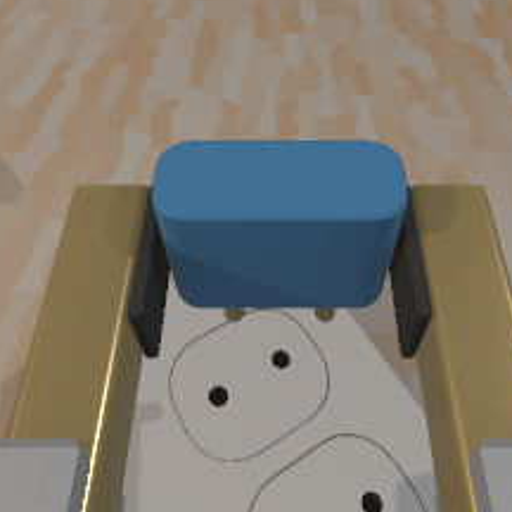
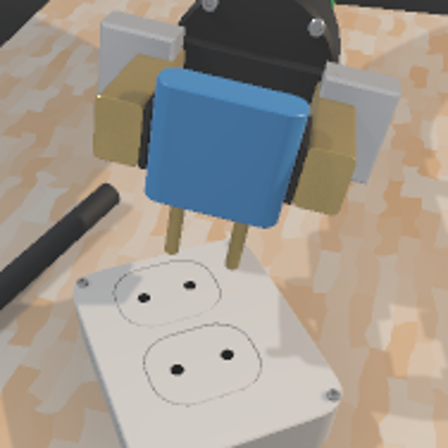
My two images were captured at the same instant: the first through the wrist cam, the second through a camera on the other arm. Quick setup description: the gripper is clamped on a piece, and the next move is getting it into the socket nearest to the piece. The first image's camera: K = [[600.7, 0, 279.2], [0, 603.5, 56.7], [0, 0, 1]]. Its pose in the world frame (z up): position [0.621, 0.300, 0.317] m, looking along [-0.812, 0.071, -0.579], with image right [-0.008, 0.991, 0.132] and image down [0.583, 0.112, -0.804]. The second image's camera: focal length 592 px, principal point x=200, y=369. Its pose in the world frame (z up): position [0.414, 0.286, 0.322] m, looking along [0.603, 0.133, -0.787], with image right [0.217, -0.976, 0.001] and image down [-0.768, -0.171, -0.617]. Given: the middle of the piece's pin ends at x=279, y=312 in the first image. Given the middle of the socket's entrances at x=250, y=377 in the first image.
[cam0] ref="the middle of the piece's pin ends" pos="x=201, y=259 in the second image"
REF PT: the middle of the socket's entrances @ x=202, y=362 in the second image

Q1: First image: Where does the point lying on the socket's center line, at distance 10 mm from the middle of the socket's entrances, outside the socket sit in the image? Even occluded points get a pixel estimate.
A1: x=255, y=357
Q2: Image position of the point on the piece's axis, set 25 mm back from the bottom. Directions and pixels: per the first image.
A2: x=279, y=256
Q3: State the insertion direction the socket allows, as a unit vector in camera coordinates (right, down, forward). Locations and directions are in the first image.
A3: [-0.13, 0.80, 0.58]
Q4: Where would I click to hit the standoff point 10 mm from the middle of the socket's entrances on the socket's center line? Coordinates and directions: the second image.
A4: x=202, y=343
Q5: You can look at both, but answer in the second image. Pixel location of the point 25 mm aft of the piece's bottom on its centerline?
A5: x=215, y=184
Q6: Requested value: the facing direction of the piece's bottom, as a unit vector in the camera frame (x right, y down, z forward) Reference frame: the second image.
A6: [-0.16, 0.70, 0.69]
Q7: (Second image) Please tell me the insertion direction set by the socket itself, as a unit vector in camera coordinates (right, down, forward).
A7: [0.00, 0.62, 0.79]
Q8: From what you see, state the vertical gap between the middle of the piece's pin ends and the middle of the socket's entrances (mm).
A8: 41.4
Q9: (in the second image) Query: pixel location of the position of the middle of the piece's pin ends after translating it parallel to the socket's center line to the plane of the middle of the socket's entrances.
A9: x=200, y=346
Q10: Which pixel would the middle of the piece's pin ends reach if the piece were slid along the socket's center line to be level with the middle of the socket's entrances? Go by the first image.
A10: x=257, y=405
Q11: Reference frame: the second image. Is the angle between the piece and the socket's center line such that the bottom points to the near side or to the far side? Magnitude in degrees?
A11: 7° to the near side
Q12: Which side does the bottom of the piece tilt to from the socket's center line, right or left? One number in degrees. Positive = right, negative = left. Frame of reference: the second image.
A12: -9
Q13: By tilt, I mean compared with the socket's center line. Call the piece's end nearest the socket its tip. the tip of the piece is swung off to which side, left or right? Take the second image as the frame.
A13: left
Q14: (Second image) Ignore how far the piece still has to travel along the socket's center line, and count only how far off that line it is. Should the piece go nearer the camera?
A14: Yes
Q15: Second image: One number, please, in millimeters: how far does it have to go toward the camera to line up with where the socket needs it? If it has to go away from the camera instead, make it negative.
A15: +7.1 mm
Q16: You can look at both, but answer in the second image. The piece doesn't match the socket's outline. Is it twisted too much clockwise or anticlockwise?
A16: clockwise
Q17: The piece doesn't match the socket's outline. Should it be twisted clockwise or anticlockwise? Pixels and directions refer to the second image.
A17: anticlockwise
